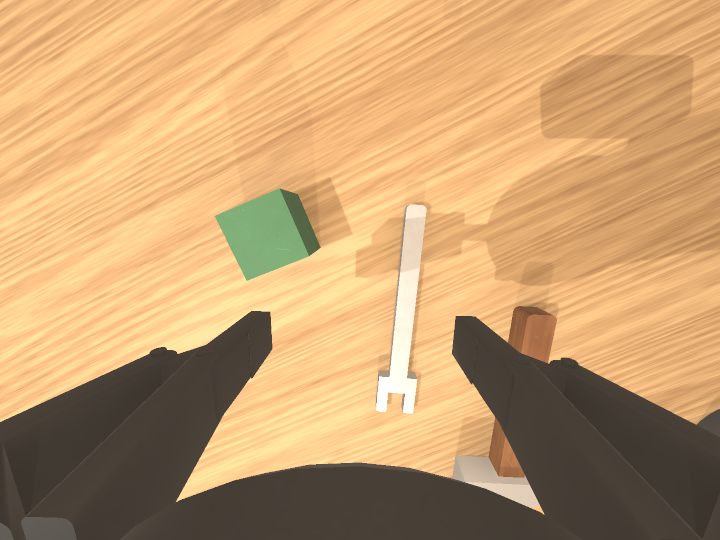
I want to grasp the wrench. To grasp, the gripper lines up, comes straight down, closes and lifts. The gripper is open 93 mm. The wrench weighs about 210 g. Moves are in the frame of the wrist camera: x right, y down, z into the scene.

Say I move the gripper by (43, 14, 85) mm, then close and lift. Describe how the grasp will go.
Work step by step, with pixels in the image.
Open fingertips: (356, 323) and (468, 326)
Their height above the table: 5 mm
Way in: clear.
The fingers overlap it by 3 mm from their tips.
Width at the pads: 15 mm
Once gripped, the pads press on it head-on.
Weight: about 210 g
Center of mass: (402, 324), 1 mm horizontally from the middle of where it's gripped
The pads can hold that.
Answer: It's held firmly, and lifts cleanly.

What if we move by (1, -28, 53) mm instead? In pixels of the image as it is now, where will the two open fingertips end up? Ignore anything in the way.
(298, 274) and (428, 277)

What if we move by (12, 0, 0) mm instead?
(295, 330) and (477, 335)

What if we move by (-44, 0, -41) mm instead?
(109, 357) and (371, 364)

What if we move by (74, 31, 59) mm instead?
(399, 353) and (525, 356)
